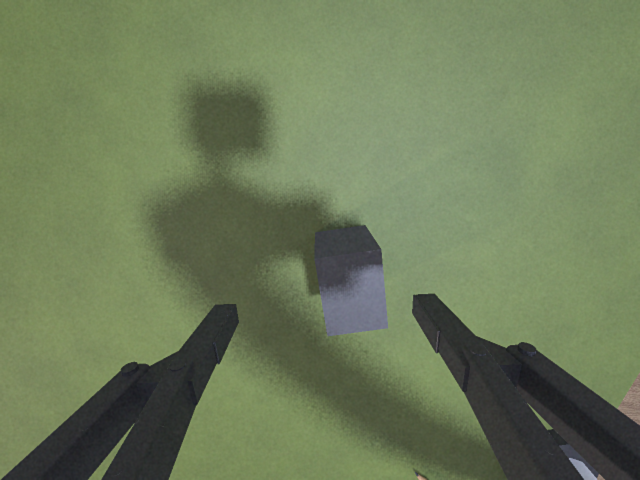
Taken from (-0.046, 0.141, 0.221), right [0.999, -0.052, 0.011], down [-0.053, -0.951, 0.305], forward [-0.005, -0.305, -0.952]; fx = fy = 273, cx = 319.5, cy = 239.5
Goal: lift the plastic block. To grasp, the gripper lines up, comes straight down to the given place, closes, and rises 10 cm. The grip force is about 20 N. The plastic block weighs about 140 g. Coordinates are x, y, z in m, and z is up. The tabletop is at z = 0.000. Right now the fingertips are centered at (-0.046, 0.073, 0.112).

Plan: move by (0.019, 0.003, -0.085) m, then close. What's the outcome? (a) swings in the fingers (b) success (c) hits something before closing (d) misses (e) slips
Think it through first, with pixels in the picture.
Open fingertips: (293, 244) and (400, 238)
Their height above the table: 0.027 m
Way in: clear.
The fingers overlap it by 0.033 m from their tips.
Width at the pads: 0.042 m
Once gripped, the pads press on it head-on.
Weight: about 140 g
Center of mass: (348, 275), 0.028 m horizontally from the middle of where it's gripped
The pads can hold that.
Answer: b

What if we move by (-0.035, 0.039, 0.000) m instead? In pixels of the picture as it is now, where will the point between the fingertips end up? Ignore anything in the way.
(236, 230)

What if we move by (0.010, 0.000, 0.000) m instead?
(345, 307)
